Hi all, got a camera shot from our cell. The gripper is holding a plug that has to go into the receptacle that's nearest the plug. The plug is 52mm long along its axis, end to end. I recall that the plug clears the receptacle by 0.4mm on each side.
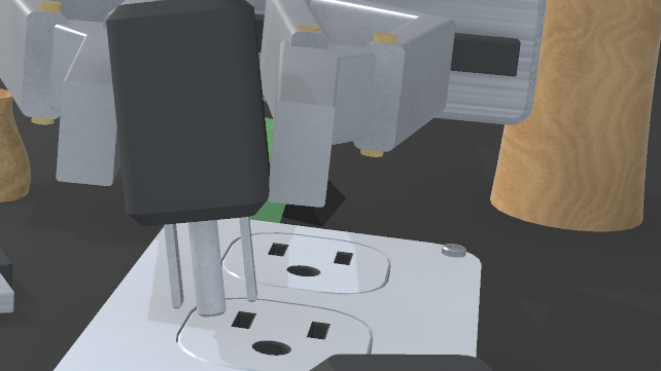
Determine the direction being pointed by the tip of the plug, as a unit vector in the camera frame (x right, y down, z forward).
[0.10, 0.99, 0.04]
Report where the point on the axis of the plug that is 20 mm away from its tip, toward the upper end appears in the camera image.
[201, 189]
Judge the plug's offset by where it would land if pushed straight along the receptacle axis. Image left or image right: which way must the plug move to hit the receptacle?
Image right
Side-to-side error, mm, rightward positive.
-11 mm
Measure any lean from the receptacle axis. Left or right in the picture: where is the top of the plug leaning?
Left
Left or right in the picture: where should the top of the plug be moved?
Right
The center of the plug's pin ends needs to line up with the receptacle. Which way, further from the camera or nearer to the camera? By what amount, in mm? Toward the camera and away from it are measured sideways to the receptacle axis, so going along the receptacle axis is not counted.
3 mm nearer
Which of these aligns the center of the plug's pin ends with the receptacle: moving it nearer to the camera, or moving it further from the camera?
nearer
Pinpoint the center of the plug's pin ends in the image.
[213, 307]
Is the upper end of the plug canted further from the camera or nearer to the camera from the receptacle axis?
further
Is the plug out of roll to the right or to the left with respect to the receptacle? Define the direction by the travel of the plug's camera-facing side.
right
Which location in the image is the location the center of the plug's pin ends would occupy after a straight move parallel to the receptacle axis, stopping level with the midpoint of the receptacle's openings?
[212, 322]
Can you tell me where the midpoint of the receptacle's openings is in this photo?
[276, 335]
